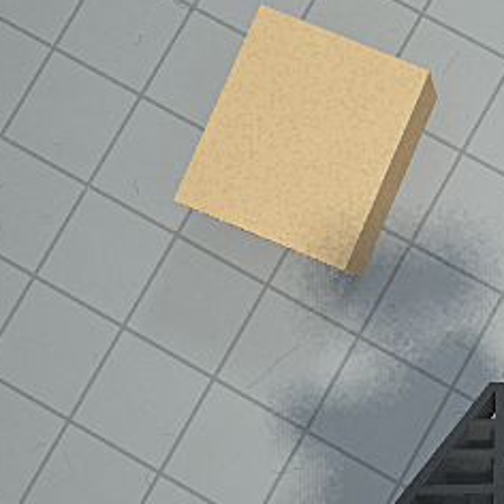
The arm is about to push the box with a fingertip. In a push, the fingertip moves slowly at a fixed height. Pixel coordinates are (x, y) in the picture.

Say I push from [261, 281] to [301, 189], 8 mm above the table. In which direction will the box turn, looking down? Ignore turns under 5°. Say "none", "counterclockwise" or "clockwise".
none
